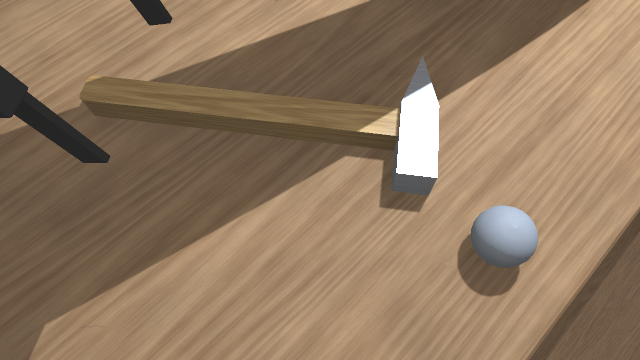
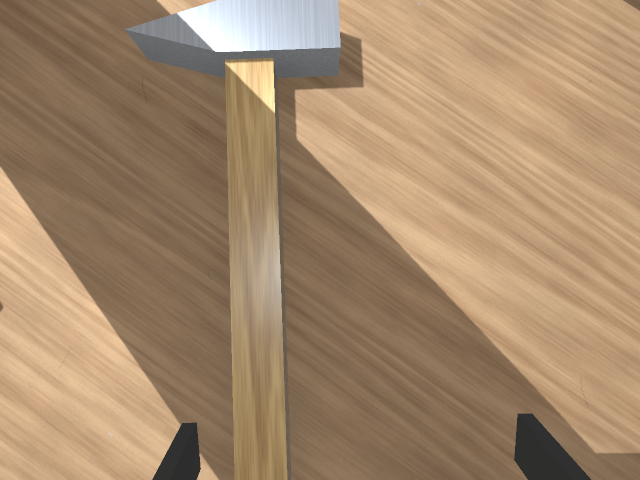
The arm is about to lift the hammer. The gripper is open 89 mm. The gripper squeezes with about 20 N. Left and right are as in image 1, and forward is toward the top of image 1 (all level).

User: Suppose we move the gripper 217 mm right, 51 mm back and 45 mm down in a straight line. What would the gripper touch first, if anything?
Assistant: Nothing
